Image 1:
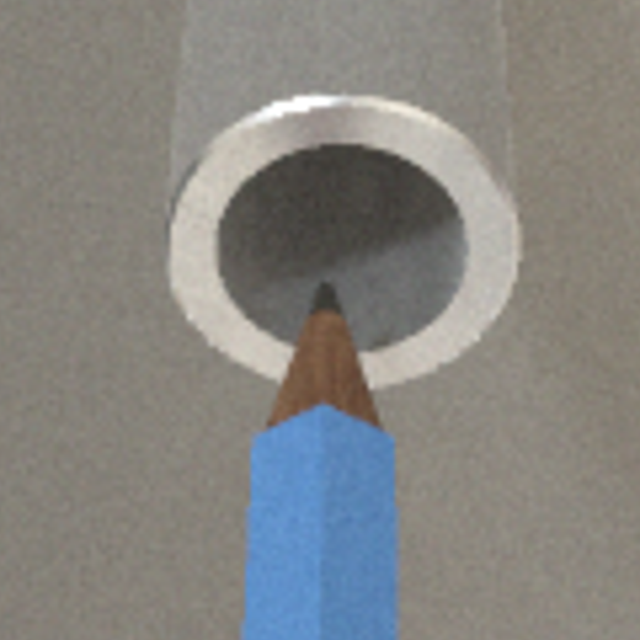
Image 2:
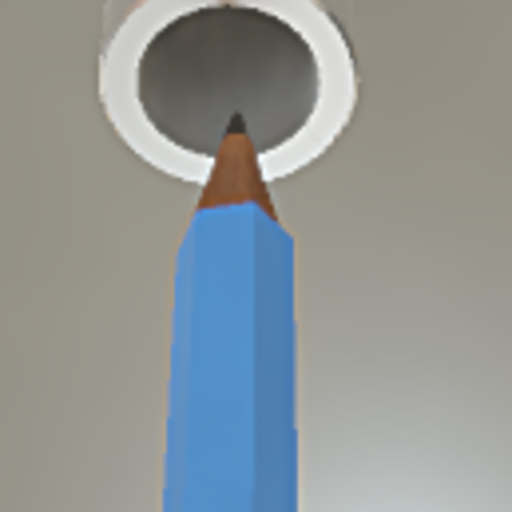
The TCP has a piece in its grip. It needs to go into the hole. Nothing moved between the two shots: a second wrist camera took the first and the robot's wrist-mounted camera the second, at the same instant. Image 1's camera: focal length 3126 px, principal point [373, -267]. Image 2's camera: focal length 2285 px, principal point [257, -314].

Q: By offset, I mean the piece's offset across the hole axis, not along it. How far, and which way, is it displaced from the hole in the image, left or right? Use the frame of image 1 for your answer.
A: 0.9 mm left
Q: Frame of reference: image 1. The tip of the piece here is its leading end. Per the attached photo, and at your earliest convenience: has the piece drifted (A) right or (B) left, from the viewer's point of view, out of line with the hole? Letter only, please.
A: B
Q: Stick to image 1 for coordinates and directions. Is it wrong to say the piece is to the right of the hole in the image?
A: Yes
